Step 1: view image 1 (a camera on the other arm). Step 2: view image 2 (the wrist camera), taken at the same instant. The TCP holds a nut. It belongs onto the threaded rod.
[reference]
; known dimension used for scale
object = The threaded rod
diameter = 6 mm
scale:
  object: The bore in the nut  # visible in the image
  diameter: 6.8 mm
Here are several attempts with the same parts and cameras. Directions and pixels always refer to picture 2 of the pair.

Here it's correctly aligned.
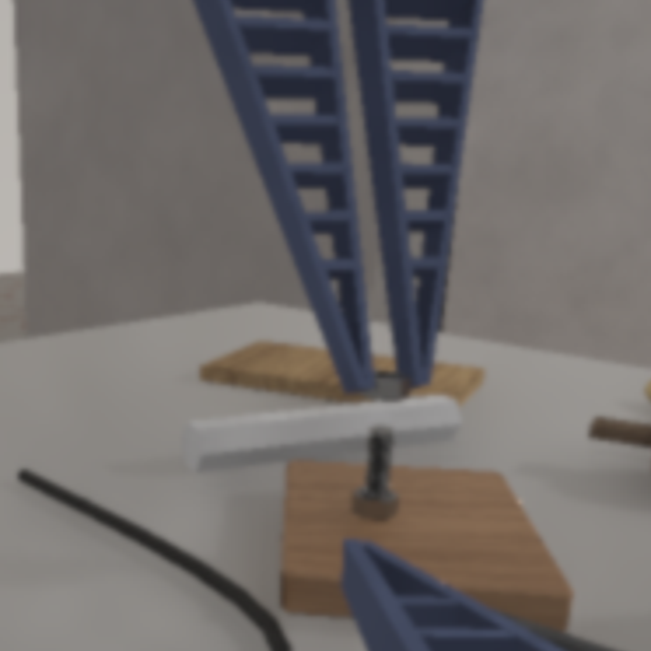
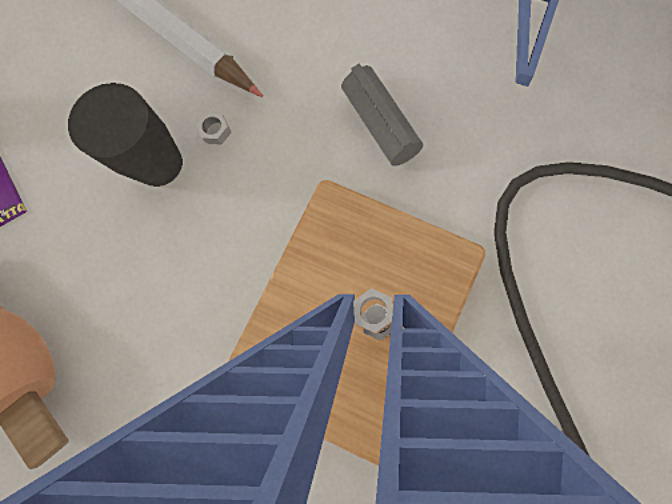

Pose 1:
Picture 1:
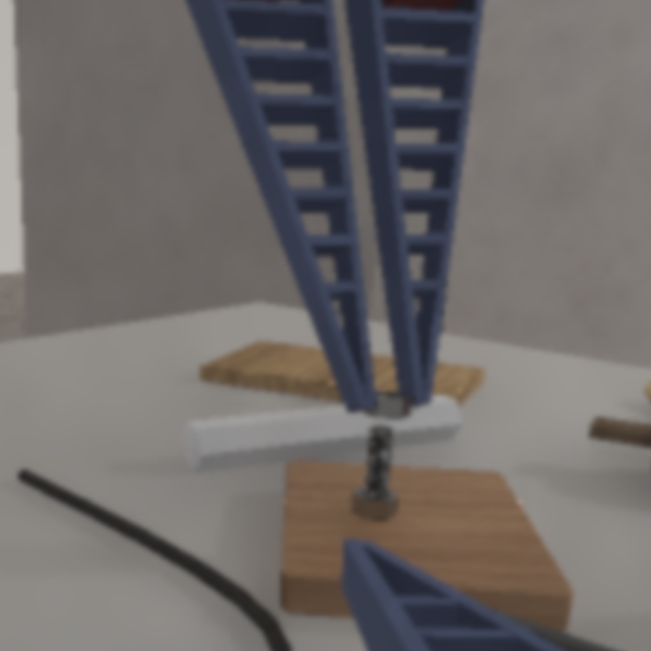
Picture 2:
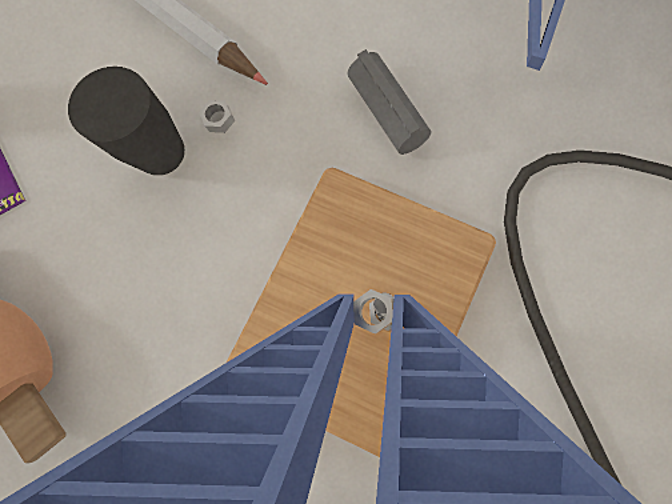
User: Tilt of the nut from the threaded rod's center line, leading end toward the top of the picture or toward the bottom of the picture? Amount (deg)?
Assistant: Up, 5°
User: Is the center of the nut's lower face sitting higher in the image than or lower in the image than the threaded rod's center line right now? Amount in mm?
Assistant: Lower, 2.5 mm
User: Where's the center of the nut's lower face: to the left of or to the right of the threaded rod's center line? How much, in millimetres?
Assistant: Left, 2.3 mm
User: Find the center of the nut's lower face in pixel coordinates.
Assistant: [375, 312]
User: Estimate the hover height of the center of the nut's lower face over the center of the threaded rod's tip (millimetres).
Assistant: 2.3 mm

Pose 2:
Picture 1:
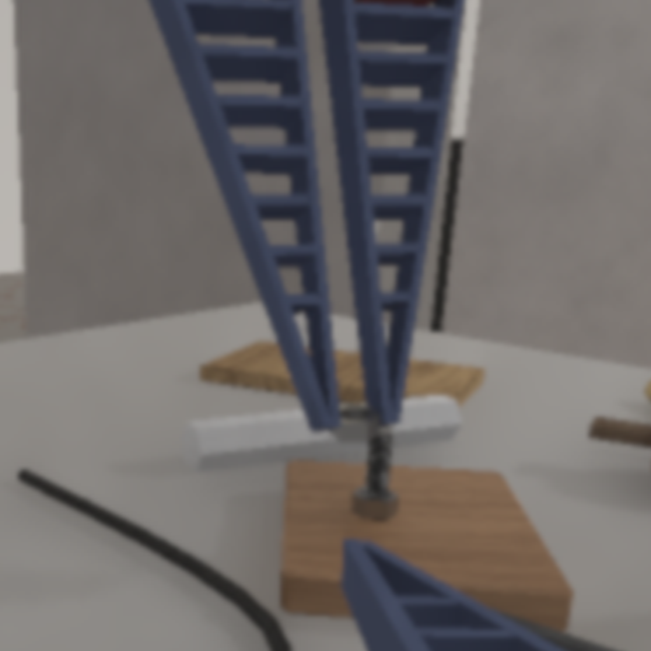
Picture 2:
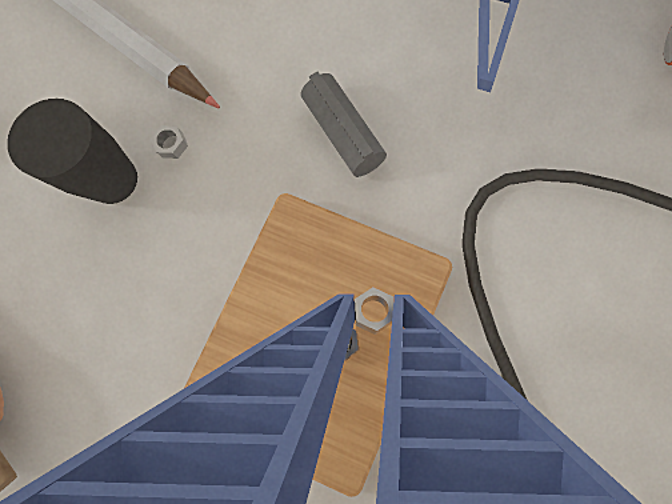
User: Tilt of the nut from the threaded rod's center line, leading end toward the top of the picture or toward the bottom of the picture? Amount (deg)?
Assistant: Down, 7°
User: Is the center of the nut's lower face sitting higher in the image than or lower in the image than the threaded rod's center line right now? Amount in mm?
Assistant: Higher, 6.1 mm
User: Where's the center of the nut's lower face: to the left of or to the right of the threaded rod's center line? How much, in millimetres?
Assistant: Right, 10.3 mm
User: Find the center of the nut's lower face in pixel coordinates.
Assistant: [373, 313]
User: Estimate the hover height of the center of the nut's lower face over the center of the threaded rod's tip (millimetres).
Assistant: 1.3 mm

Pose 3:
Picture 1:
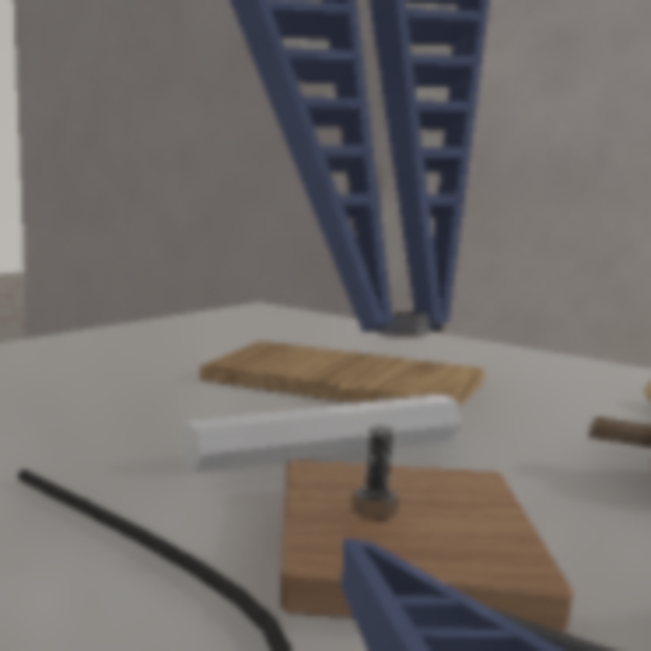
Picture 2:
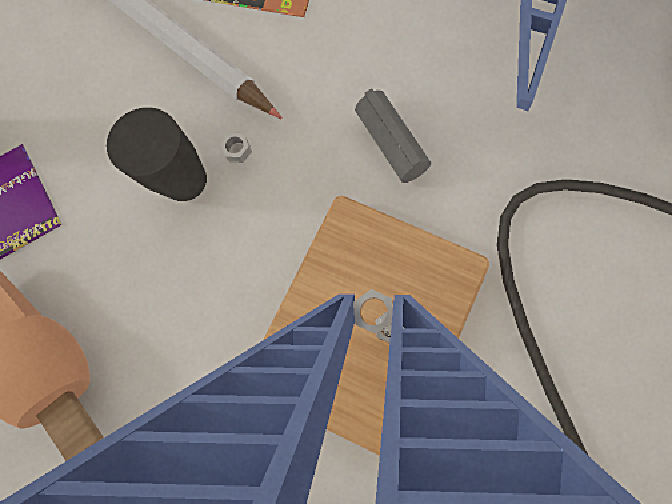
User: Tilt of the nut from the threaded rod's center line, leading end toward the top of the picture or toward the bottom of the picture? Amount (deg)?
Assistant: Up, 6°
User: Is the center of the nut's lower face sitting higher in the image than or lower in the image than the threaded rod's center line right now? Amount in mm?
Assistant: Lower, 0.3 mm
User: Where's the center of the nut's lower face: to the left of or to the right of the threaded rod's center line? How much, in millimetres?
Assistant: Left, 3.3 mm
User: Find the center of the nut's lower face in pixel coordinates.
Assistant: [374, 312]
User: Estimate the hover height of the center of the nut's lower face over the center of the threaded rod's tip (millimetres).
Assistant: 21.7 mm

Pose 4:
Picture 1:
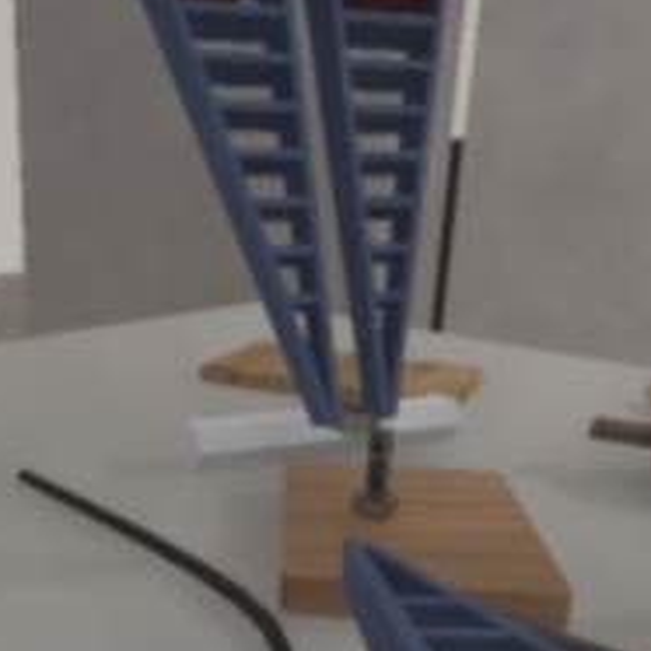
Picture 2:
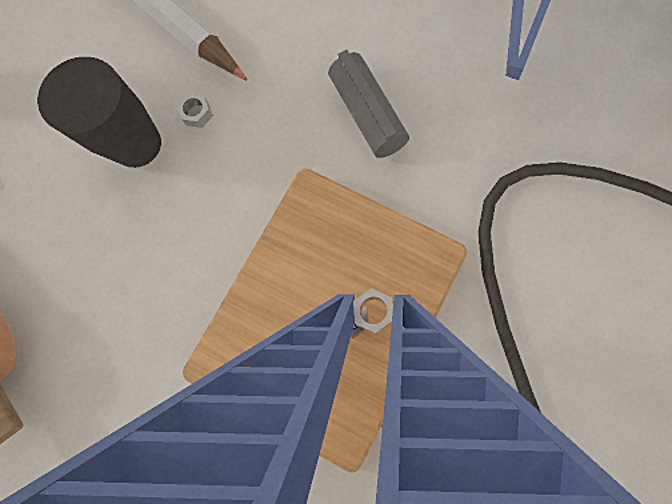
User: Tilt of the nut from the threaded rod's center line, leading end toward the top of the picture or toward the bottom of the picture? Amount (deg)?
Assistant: 0°
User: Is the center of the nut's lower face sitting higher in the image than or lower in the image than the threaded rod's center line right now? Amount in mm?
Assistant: Lower, 0.3 mm
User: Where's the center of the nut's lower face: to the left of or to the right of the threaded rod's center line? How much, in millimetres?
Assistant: Right, 7.7 mm
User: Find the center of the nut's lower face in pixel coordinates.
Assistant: [374, 312]
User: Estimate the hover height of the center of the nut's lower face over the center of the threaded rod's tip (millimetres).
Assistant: 0.4 mm

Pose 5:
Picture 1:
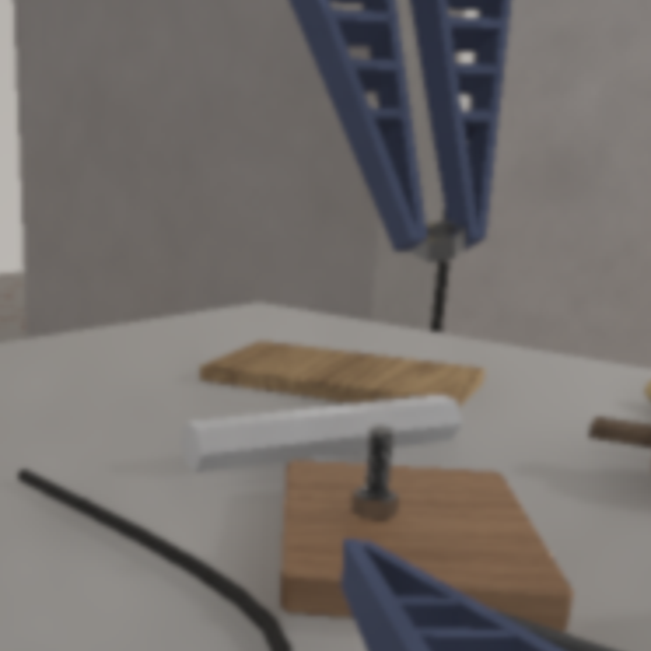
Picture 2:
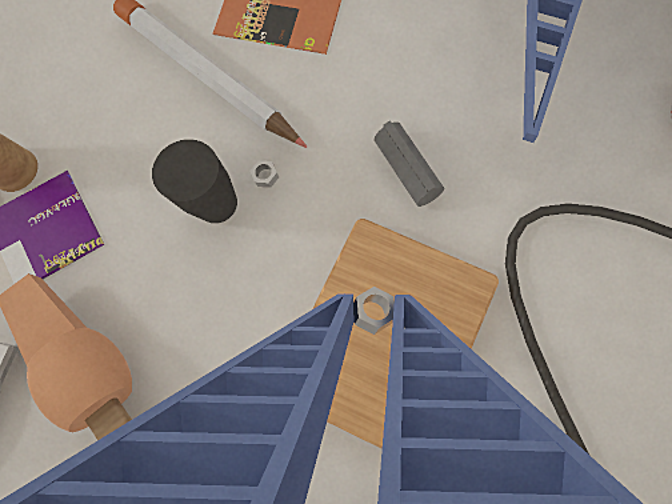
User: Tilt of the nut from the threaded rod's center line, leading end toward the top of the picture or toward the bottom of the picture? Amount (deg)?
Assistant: Down, 13°
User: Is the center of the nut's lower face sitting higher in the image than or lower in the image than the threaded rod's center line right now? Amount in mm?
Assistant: Lower, 0.1 mm
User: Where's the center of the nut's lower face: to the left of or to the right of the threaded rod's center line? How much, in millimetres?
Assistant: Left, 10.2 mm
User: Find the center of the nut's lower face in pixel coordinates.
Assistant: [371, 314]
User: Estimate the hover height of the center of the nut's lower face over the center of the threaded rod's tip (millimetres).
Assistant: 40.2 mm
